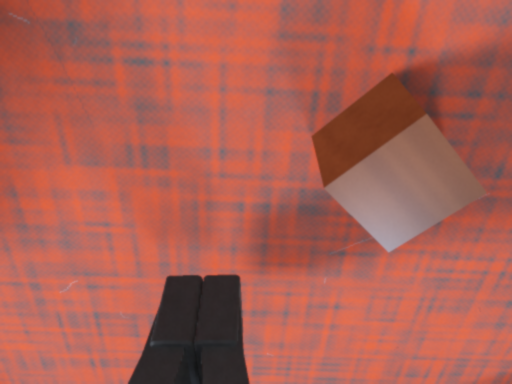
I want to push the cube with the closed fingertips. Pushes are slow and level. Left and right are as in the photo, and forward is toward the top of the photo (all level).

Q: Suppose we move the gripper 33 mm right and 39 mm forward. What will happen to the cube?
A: It slides, and turns clockwise by about 40° (seen from above).

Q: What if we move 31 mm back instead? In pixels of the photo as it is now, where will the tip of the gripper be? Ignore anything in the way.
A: [213, 373]

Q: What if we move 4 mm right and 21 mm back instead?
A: [226, 353]

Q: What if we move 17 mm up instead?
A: [199, 360]

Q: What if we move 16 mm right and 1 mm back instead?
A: [266, 307]
